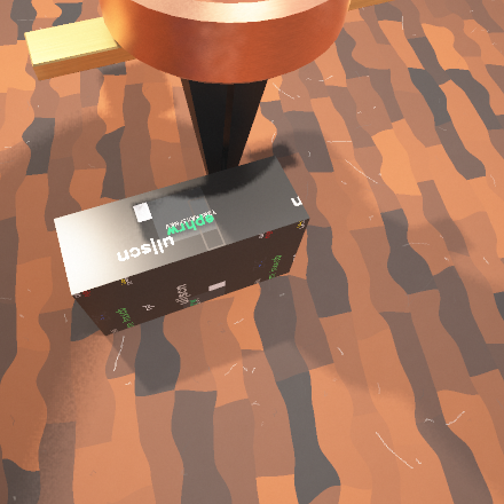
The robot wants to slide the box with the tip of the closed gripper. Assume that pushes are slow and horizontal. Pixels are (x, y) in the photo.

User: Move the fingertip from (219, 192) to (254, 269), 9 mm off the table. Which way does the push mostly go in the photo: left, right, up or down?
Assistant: down

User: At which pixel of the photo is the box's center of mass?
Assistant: (186, 249)

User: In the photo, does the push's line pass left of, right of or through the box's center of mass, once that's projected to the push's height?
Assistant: Right of it

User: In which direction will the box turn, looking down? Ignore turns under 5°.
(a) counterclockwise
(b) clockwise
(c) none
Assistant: b
